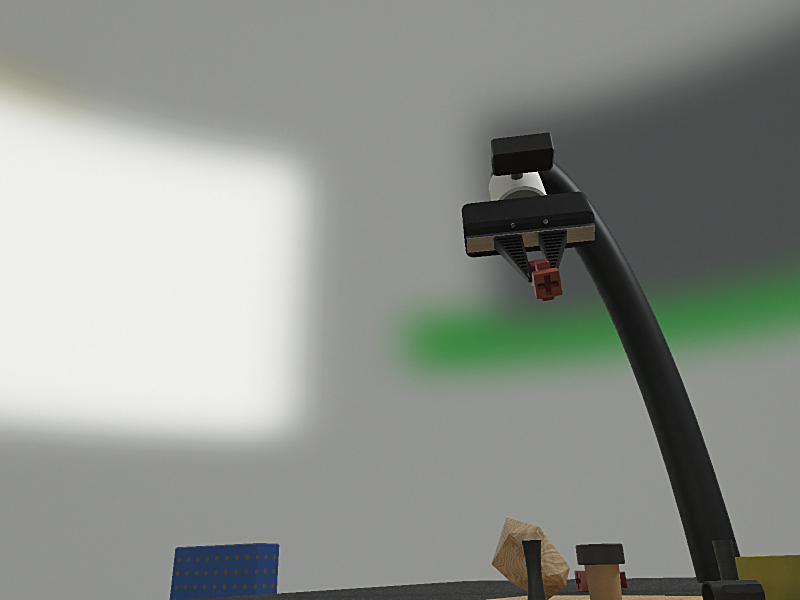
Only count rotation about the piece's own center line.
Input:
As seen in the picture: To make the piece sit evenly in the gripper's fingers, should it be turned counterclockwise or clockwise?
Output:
clockwise
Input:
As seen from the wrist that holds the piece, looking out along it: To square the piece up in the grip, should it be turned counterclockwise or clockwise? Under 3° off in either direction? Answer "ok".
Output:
counterclockwise
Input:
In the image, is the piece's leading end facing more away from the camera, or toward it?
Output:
toward
